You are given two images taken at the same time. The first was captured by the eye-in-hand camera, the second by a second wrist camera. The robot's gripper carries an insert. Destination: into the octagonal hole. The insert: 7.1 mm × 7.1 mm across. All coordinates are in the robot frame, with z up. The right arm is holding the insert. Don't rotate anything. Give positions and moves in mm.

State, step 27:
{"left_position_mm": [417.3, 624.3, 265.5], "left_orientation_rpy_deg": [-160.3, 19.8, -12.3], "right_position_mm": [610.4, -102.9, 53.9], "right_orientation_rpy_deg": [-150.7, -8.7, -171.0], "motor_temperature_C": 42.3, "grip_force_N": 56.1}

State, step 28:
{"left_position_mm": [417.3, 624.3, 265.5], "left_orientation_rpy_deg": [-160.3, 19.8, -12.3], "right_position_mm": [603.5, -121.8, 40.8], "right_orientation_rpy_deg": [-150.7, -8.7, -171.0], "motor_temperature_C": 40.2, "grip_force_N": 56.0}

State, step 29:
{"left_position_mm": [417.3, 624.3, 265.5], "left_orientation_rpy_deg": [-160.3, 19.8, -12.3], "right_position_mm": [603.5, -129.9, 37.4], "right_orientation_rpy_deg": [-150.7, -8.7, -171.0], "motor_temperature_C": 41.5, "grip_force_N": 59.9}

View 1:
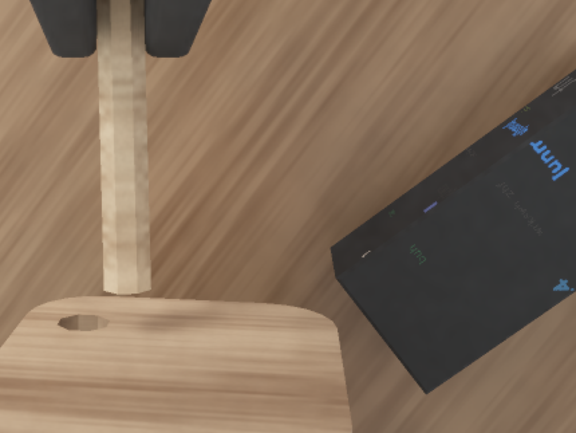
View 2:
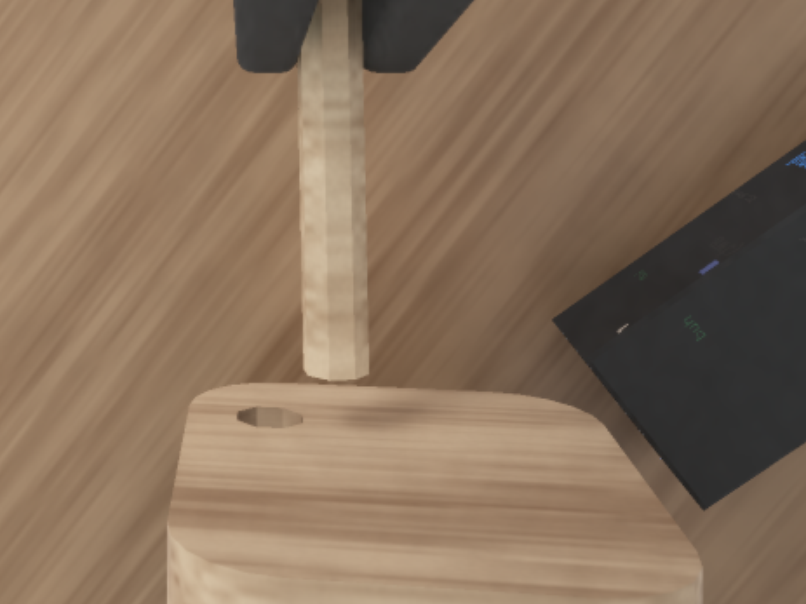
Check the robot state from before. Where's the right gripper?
[603.5, -129.9, 37.4]

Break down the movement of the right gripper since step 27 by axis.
[-6.9, -27.0, -16.5]

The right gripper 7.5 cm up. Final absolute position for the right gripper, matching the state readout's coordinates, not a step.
[603.5, -129.9, 112.4]
